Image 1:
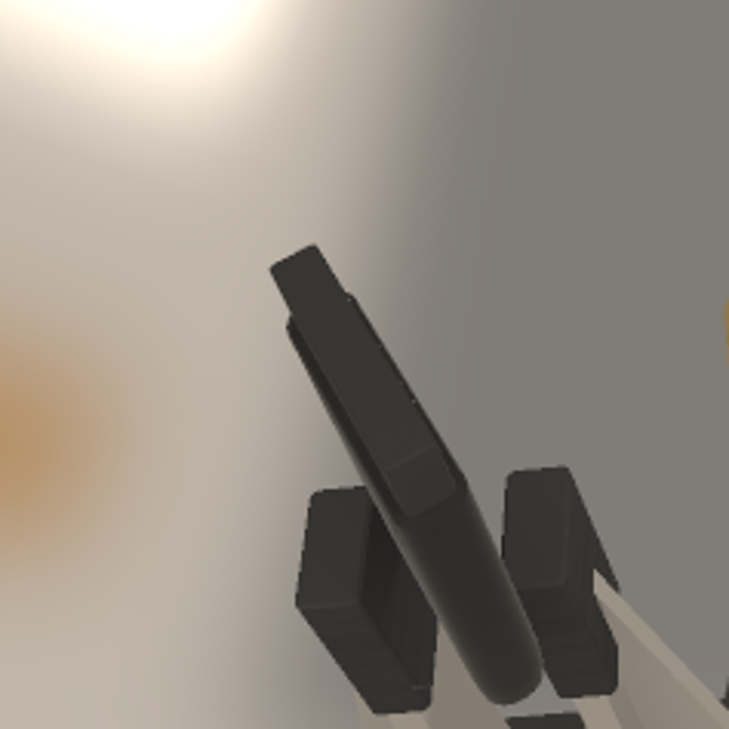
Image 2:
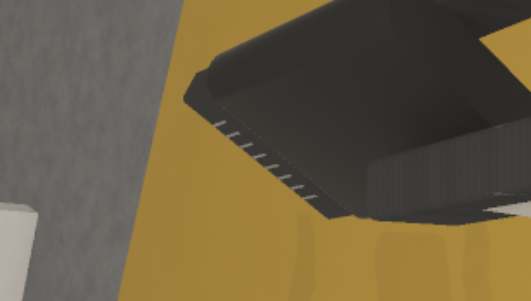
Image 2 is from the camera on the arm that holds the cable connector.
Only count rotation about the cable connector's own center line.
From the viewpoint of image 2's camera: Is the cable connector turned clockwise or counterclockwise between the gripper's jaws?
clockwise
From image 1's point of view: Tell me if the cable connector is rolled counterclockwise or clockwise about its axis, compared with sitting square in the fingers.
counterclockwise
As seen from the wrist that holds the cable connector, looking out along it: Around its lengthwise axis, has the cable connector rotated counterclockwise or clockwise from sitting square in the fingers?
clockwise
